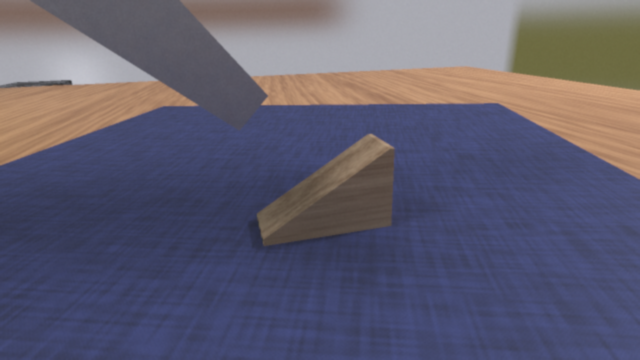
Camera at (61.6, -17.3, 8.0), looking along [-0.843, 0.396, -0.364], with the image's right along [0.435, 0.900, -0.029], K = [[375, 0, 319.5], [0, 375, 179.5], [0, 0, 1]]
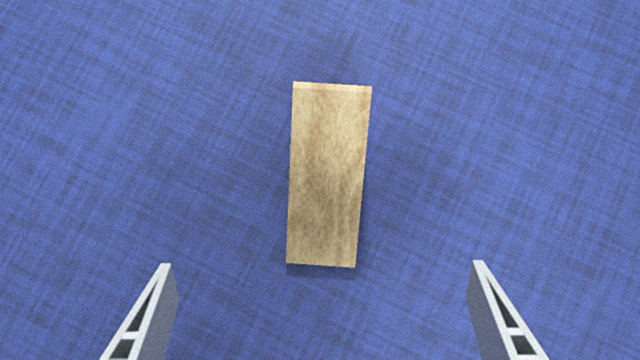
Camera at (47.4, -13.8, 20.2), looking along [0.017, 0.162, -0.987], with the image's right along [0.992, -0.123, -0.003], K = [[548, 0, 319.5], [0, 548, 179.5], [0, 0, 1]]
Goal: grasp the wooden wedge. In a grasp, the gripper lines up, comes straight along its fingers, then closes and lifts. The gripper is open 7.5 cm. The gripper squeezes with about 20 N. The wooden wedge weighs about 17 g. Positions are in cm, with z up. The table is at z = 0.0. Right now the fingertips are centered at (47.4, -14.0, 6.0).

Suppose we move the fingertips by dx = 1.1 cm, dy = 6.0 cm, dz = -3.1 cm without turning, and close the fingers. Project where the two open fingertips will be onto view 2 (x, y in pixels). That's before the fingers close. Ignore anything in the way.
(218, 90) and (447, 88)

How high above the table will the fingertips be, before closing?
2.9 cm

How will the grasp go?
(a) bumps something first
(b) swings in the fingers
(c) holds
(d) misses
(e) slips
c

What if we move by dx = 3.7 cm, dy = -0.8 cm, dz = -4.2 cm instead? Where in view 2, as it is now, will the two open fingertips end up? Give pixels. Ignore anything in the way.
(321, 290) and (548, 288)

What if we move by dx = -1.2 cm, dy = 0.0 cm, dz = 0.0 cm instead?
(127, 287) and (421, 284)

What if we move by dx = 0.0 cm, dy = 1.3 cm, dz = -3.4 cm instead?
(199, 238) and (434, 236)

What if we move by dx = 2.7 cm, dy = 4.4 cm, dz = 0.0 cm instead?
(261, 102) and (540, 99)

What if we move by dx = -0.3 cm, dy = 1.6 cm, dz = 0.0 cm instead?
(157, 219) and (446, 216)
